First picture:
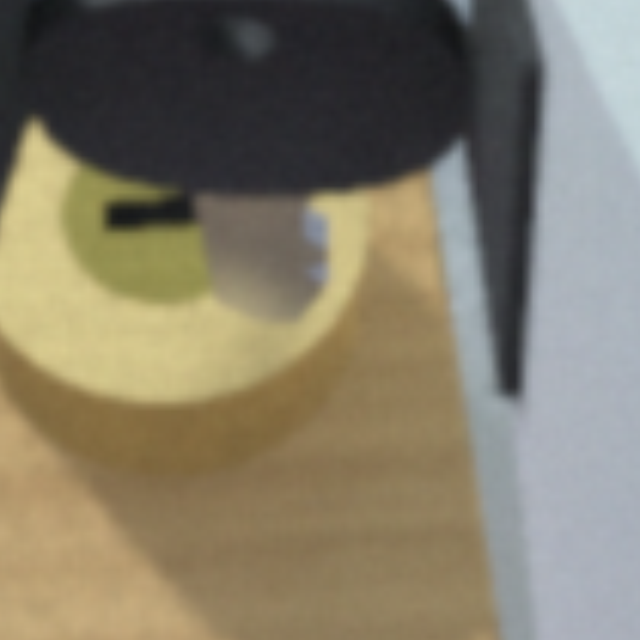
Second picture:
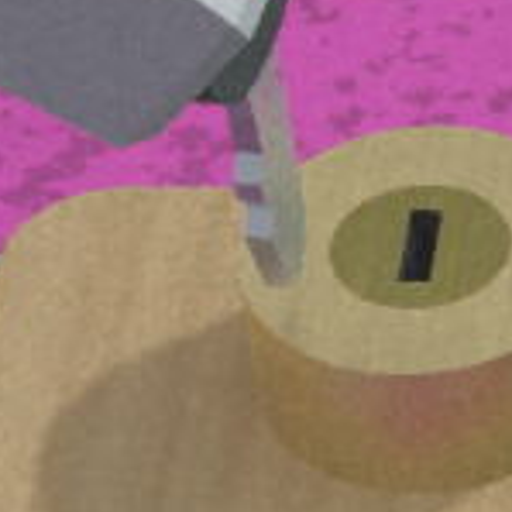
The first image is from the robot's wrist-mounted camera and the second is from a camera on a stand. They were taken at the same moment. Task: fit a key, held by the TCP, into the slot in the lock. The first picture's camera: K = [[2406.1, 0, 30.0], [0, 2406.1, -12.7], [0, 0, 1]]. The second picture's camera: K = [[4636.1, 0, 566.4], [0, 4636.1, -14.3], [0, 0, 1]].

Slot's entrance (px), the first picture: (163, 212)
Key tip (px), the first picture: (278, 308)
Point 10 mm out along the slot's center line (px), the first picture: (158, 136)
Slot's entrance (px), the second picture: (420, 246)
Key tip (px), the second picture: (284, 278)
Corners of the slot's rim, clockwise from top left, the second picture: (410, 210), (442, 211), (429, 282), (397, 282)
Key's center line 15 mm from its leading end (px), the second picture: (254, 110)
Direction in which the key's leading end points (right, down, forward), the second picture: [0.11, 0.82, 0.57]
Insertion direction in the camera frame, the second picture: [0.06, 0.77, 0.63]
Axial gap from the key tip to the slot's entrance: 2.8 mm
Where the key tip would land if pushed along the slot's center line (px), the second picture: (288, 306)
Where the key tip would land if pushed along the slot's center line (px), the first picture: (278, 327)
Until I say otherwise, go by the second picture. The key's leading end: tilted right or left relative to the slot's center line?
Right
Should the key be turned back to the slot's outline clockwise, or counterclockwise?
counterclockwise
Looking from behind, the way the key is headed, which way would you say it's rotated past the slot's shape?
Clockwise.
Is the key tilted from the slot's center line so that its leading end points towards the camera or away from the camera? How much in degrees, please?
Towards, 5°
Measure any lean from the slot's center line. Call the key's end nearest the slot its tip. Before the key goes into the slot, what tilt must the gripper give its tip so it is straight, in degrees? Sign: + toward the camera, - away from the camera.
-5°
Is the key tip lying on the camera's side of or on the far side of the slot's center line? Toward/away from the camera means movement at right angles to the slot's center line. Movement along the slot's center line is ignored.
Camera's side
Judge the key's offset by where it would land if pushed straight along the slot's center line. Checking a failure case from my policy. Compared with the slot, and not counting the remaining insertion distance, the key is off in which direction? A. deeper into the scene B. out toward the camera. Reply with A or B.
B
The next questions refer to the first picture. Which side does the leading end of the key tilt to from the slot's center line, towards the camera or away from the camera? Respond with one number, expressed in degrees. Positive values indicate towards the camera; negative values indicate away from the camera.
-3
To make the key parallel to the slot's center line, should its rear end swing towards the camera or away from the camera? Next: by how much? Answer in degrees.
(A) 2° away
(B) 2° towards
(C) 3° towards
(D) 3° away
D
